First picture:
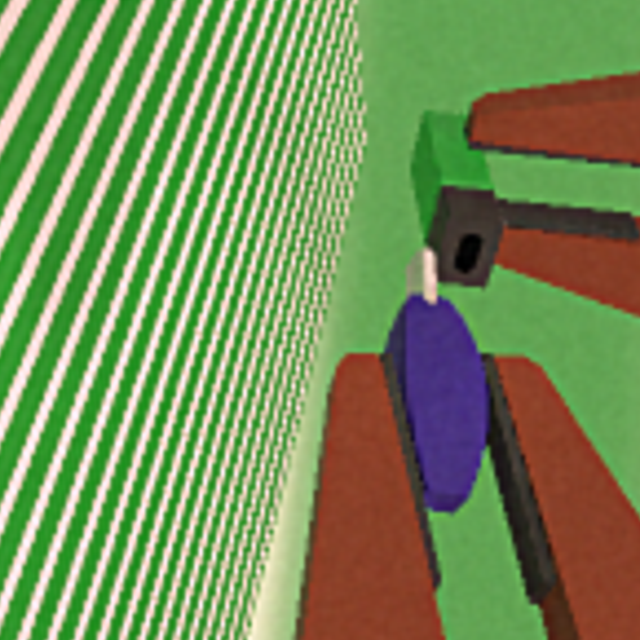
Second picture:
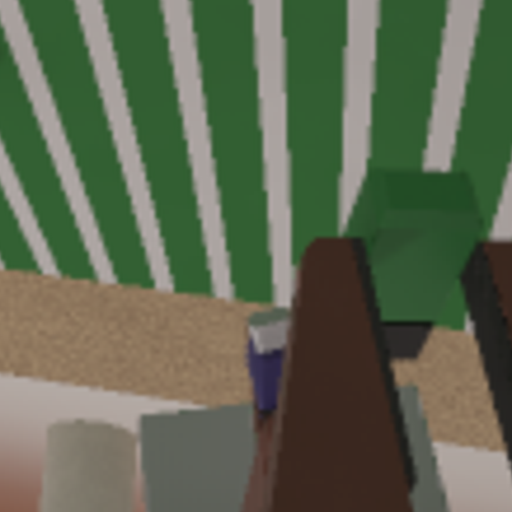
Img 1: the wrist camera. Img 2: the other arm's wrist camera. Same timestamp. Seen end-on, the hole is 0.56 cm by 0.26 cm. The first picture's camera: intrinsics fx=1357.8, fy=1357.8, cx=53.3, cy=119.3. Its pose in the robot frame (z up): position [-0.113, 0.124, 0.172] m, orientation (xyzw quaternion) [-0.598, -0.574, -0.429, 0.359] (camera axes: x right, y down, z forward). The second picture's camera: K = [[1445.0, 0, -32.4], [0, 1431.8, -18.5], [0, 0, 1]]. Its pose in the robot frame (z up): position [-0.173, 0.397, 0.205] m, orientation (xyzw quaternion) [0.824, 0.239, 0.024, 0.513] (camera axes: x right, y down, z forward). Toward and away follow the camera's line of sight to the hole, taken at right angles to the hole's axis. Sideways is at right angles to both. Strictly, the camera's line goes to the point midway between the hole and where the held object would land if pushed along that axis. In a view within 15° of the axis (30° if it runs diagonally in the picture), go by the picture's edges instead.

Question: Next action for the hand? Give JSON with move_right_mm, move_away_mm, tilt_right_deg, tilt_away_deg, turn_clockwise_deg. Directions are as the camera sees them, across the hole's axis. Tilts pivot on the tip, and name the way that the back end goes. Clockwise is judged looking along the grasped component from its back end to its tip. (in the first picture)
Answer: {"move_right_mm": 5.2, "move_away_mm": 9.1, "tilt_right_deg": 5, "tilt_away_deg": -18, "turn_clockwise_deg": -7}
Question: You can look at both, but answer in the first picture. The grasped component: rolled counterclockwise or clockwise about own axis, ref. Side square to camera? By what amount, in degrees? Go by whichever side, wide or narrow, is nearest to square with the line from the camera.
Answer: Hard to tell from this view: somewhere between 26° clockwise and 4° counterclockwise. I'd look again from closer, or from another side.
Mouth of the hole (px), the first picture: (467, 253)
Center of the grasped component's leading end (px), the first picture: (418, 261)
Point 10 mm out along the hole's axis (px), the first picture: (482, 310)
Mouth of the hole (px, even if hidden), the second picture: (366, 331)
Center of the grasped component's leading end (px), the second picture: (268, 316)
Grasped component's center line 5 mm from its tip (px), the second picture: (275, 339)
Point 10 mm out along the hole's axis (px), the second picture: (344, 379)
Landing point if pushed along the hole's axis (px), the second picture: (287, 260)
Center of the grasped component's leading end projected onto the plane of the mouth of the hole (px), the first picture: (406, 198)
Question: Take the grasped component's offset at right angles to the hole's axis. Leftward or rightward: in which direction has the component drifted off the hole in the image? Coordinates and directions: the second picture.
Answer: Leftward
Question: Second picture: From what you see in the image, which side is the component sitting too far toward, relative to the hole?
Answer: The left
